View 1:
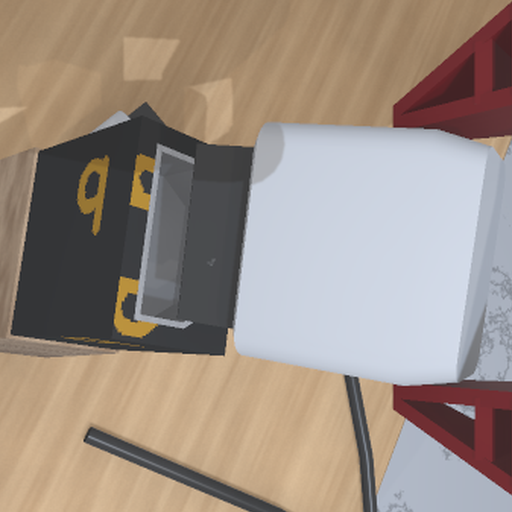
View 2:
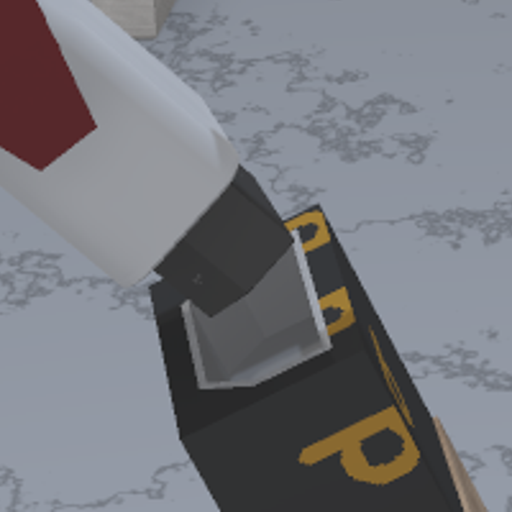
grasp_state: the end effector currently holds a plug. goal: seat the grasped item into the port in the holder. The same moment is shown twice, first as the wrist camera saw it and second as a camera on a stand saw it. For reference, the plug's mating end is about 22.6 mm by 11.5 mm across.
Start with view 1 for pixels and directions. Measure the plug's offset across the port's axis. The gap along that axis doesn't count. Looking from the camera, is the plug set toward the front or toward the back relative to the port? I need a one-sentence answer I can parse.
It is set toward the front.
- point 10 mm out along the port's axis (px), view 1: (231, 236)
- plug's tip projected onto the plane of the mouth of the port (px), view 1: (175, 240)
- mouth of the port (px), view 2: (252, 316)
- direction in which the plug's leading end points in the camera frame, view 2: [0.70, 0.65, 0.29]
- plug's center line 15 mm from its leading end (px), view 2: (127, 158)
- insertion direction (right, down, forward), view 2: [0.39, 0.83, 0.39]
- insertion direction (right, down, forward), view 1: [-0.73, 0.00, 0.68]
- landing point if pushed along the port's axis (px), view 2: (267, 308)
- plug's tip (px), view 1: (208, 235)
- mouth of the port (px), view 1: (185, 242)
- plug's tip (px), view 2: (236, 251)
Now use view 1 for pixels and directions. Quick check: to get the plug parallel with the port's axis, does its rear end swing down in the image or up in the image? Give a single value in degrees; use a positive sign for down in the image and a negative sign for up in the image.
-12
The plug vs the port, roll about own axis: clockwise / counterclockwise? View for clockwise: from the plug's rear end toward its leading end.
counterclockwise
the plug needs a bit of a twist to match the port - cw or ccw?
cw
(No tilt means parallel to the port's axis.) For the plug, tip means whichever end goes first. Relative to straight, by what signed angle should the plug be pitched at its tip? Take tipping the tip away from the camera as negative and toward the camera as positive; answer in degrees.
-18°
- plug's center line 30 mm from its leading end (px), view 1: (423, 261)
